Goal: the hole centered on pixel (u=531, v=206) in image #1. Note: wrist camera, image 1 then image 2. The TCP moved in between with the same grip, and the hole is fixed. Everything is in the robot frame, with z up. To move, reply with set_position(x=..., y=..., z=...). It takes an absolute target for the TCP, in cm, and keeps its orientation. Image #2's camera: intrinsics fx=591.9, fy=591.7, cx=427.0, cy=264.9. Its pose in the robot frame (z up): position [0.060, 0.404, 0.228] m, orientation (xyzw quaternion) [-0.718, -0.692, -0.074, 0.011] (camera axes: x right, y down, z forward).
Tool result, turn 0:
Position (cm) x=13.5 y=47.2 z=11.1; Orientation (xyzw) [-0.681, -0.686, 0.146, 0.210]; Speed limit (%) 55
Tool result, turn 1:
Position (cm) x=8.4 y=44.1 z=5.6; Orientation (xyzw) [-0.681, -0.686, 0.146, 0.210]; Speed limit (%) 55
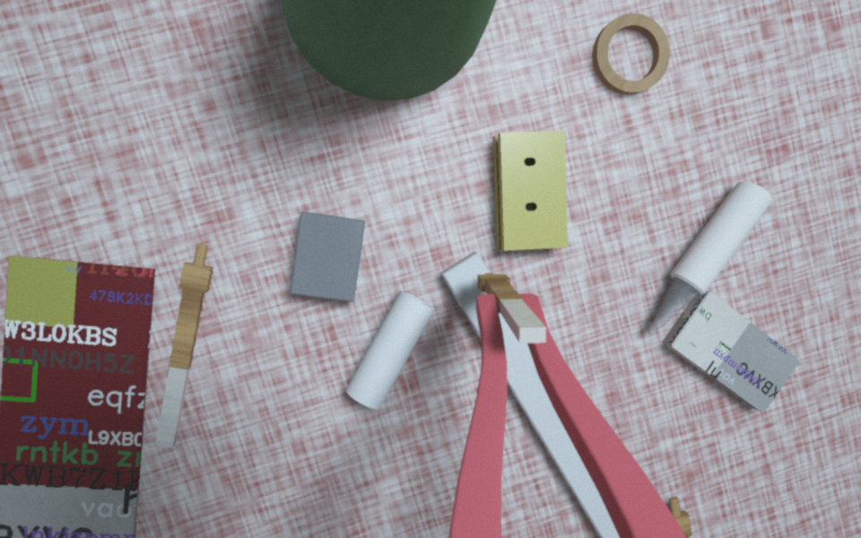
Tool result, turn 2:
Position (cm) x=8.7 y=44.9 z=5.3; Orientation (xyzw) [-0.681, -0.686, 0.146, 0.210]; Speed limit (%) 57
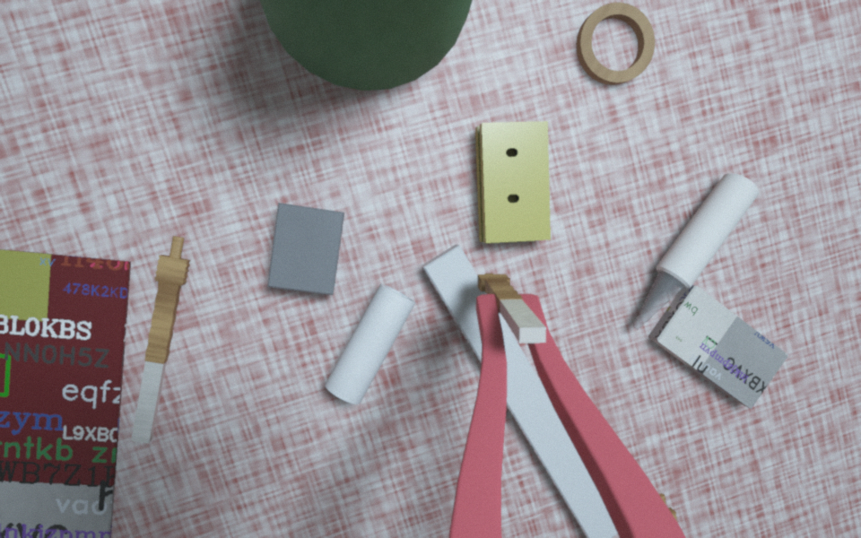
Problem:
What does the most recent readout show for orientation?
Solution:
[-0.681, -0.686, 0.146, 0.210]
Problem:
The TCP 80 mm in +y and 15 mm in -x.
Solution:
set_position(x=7.2, y=52.9, z=5.3)
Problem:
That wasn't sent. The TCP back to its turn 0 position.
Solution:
set_position(x=13.5, y=47.2, z=11.1)
